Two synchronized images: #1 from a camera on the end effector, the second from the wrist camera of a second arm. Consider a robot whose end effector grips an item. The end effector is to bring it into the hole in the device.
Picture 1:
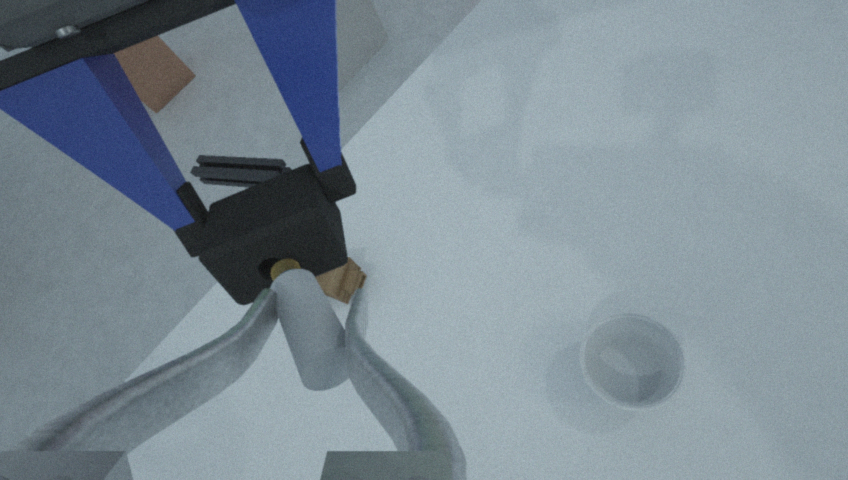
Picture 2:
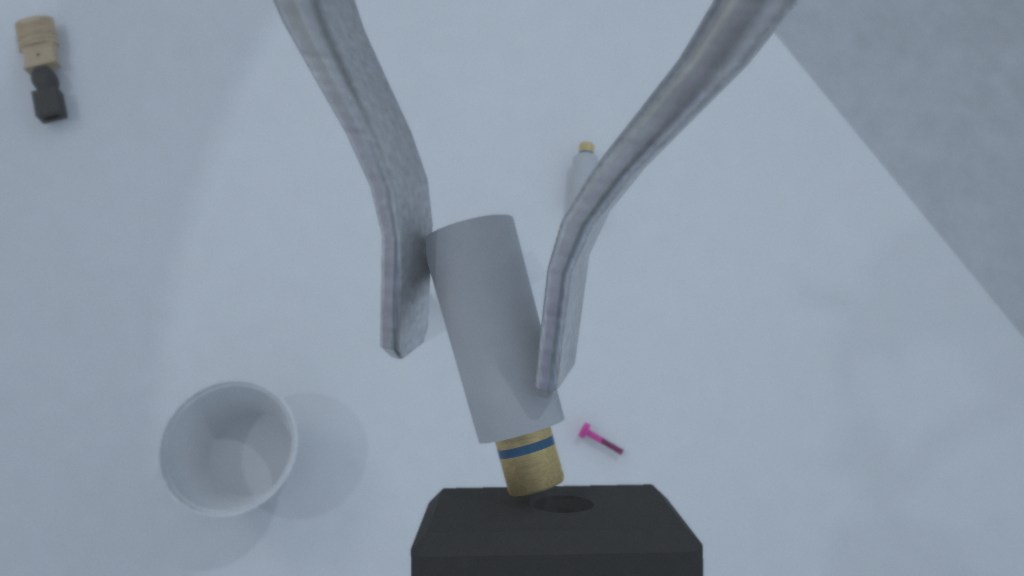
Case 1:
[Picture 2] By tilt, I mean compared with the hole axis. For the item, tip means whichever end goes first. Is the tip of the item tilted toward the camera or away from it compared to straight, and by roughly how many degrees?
Toward the camera, 6°

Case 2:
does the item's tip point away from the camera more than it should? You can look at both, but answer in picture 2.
no

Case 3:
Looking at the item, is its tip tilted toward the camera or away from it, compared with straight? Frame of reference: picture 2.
toward

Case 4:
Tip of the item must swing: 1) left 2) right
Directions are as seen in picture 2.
1

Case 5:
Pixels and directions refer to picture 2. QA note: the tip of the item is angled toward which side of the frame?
Right

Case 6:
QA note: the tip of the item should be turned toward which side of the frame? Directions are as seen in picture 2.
Left

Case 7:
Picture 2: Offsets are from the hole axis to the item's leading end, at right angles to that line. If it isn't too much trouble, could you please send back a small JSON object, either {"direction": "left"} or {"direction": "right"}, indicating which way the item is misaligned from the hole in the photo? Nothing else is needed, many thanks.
{"direction": "left"}
